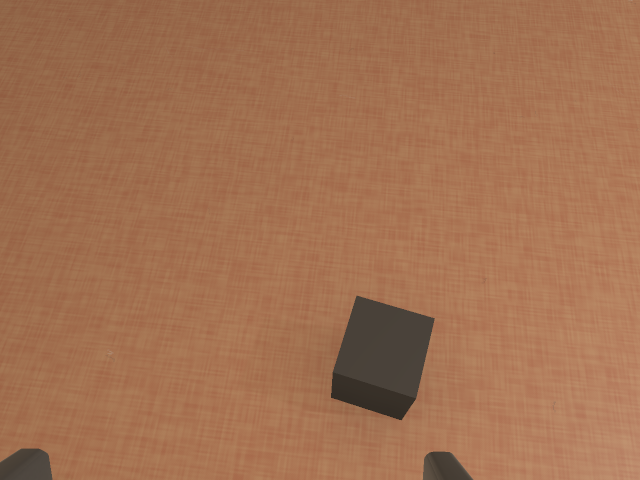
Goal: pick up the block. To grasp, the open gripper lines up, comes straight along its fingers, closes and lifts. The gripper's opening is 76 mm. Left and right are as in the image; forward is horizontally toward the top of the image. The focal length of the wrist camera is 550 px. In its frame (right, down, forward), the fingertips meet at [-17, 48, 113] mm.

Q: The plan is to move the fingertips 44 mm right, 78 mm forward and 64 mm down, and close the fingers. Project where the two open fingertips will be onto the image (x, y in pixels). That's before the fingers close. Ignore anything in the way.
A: [290, 267] and [494, 268]

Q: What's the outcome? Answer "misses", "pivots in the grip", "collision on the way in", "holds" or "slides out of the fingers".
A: misses
